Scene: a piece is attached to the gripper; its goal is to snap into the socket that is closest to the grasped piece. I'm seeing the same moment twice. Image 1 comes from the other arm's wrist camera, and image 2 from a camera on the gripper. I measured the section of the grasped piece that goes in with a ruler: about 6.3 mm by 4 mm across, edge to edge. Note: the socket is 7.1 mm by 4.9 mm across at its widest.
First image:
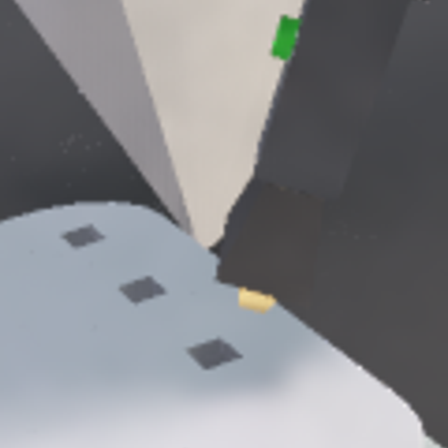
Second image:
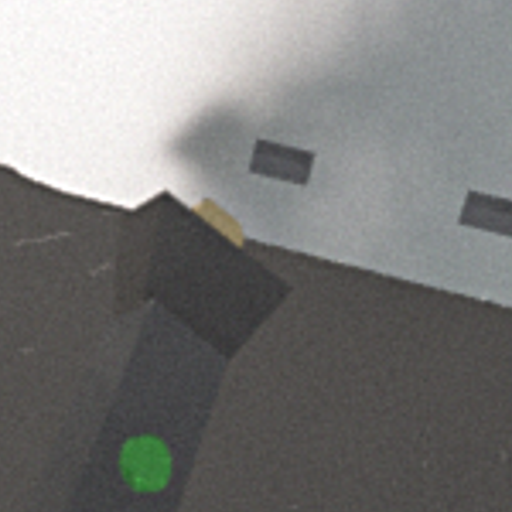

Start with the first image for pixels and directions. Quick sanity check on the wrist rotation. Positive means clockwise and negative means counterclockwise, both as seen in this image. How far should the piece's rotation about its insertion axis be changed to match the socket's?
-27.4°
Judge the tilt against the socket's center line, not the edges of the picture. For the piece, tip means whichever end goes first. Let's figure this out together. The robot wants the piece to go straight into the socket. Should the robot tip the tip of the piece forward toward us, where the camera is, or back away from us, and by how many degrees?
Forward toward us, 5.5 degrees.
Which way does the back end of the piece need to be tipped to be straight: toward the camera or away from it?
The back end needs to be tipped away from the camera.
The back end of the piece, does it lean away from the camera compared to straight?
No
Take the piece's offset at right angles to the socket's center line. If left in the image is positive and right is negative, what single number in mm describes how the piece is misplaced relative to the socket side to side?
-6 mm
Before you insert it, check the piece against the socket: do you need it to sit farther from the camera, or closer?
Farther
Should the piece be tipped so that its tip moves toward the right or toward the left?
Its tip should move toward the right.
